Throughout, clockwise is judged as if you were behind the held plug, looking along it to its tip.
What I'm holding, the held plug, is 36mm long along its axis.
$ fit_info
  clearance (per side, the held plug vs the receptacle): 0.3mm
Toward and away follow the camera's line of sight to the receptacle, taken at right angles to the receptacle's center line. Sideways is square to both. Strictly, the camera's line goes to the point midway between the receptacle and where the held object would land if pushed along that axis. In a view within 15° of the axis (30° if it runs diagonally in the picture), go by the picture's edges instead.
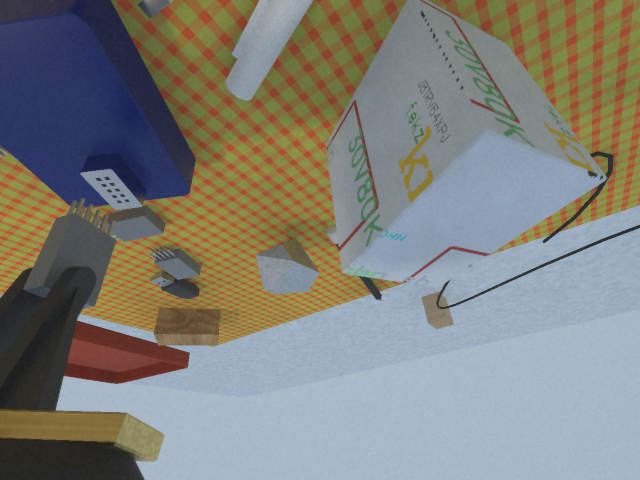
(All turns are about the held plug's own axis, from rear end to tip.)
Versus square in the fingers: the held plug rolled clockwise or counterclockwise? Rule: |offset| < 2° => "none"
Counterclockwise
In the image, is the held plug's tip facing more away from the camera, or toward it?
Away
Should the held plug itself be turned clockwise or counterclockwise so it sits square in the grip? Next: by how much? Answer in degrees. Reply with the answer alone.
11° clockwise
